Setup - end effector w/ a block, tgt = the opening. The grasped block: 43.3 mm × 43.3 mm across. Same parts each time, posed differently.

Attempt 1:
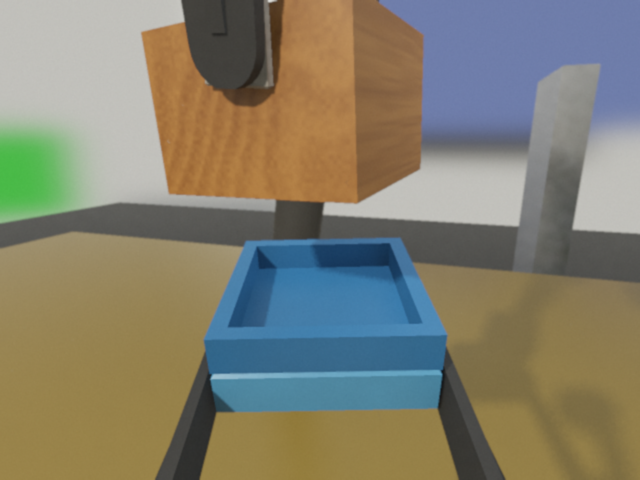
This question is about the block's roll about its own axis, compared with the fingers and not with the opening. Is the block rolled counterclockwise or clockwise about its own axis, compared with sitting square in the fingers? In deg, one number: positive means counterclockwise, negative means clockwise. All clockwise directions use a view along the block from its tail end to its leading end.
0.5
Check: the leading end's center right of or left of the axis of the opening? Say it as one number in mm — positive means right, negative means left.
-3.8
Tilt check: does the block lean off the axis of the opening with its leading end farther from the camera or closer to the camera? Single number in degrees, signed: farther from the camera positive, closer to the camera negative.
-6.7
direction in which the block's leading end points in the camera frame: [0.05, 0.95, 0.29]
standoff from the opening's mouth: 31.4 mm

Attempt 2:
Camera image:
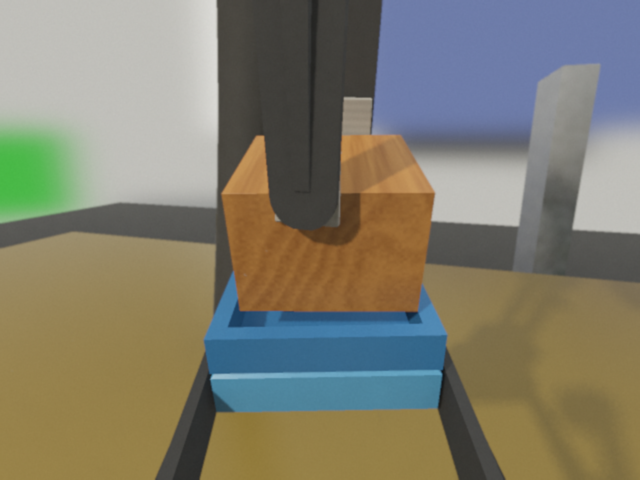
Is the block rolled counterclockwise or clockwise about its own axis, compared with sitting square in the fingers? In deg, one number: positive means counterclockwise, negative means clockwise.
12.3
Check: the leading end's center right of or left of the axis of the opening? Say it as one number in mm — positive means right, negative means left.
1.4
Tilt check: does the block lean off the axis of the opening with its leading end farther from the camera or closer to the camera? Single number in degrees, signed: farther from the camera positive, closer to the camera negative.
6.6
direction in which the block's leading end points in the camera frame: [0.01, 0.86, 0.51]
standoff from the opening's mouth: 3.8 mm

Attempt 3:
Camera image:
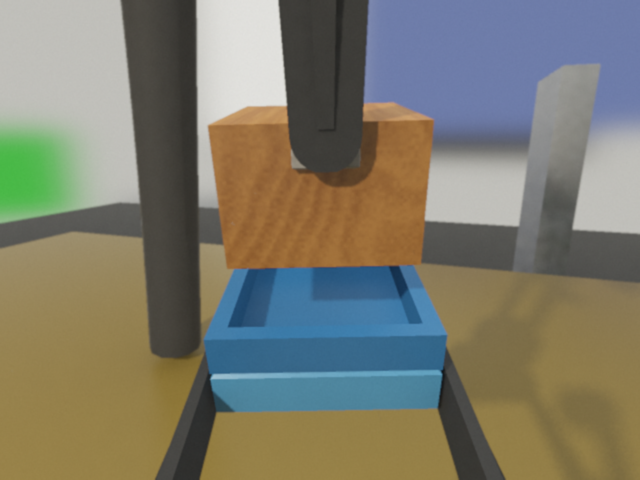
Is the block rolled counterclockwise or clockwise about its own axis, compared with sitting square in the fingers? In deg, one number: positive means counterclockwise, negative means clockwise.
0.0
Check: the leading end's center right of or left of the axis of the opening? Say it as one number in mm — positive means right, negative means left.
0.0
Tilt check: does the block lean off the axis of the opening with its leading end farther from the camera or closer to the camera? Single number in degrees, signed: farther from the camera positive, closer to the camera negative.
0.0
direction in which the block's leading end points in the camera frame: [0.02, 0.91, 0.40]
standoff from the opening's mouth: 14.8 mm

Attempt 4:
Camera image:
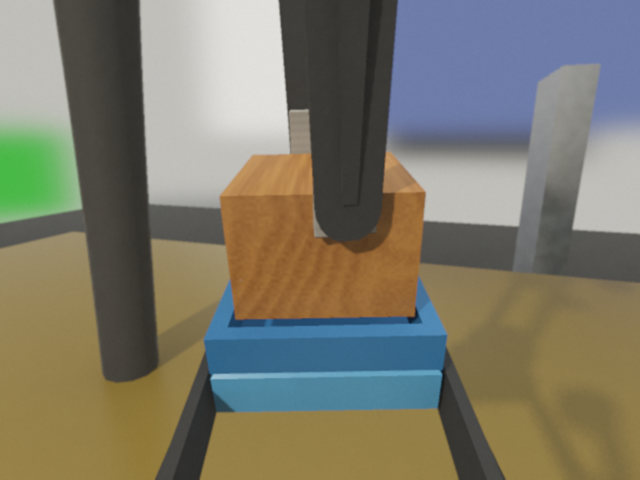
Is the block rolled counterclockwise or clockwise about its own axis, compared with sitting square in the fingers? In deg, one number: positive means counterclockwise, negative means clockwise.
-9.3
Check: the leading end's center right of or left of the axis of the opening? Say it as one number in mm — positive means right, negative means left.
0.0
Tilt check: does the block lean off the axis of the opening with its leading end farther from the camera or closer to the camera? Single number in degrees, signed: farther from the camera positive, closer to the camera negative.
0.0
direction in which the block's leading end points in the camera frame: [0.02, 0.91, 0.40]
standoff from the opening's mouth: 0.2 mm

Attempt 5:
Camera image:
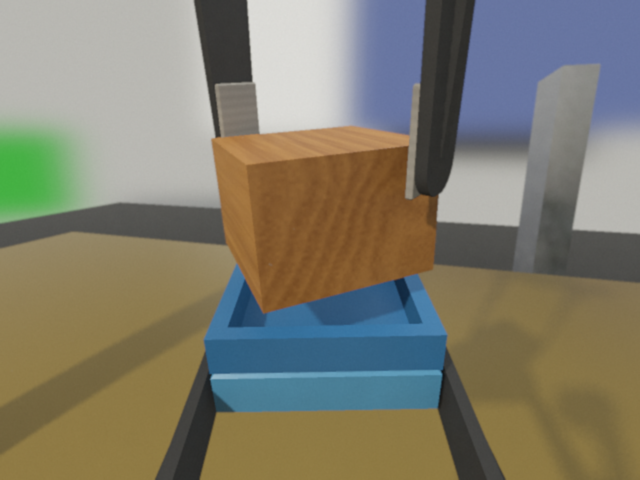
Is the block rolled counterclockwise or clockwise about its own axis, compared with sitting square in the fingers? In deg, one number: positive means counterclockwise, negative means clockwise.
-28.3
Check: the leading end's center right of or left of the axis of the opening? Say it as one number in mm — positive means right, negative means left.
-1.3
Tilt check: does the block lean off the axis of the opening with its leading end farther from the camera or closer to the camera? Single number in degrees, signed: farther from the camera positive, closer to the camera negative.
-1.4
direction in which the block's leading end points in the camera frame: [0.04, 0.92, 0.38]
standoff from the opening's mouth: 8.4 mm

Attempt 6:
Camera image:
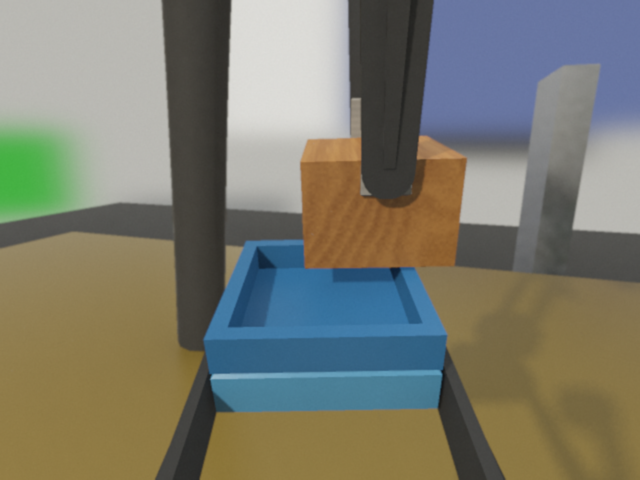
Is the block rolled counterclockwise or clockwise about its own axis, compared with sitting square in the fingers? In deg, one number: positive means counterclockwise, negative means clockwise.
0.1
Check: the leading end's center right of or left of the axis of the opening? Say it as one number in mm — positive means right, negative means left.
14.8
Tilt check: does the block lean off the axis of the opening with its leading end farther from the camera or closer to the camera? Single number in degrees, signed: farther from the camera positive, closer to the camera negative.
-1.3
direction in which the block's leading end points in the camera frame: [0.03, 0.92, 0.38]
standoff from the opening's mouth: 1.8 mm

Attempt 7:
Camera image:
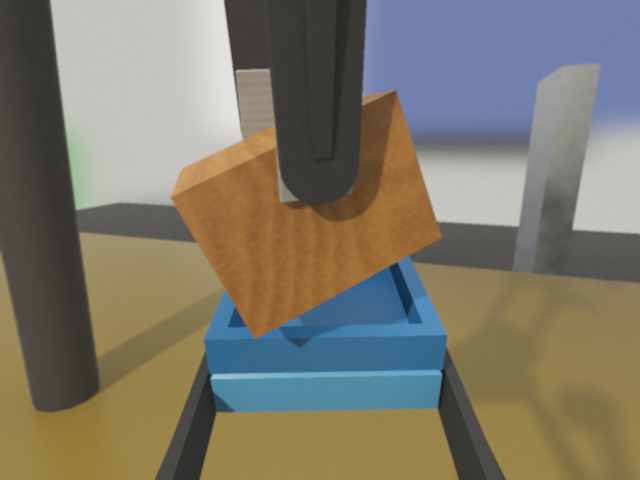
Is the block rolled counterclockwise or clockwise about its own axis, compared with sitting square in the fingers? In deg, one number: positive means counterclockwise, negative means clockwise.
1.2
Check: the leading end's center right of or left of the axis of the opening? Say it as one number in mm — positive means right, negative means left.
-0.6
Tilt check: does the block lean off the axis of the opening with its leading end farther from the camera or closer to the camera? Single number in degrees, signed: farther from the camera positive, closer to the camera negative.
0.1
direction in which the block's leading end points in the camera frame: [0.38, 0.84, 0.38]
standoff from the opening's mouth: 12.7 mm

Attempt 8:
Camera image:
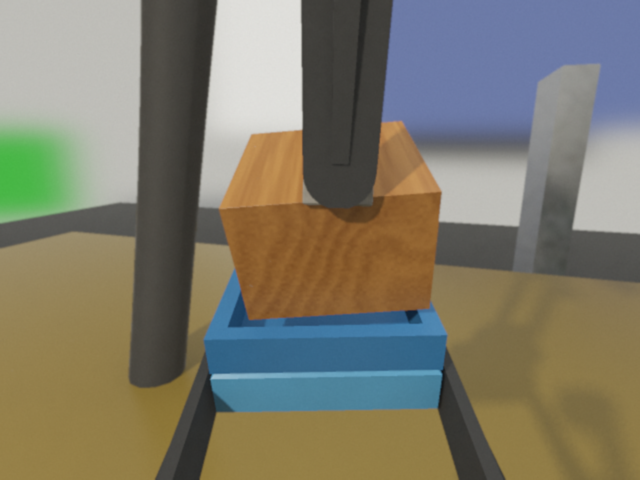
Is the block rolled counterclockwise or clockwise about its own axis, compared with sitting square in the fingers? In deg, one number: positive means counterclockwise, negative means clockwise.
-1.8
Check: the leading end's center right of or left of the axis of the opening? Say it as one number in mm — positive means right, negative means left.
3.3
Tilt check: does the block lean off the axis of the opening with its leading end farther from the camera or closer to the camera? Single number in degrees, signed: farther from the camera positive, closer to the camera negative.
10.8
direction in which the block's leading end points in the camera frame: [0.09, 0.82, 0.57]
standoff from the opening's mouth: 5.5 mm
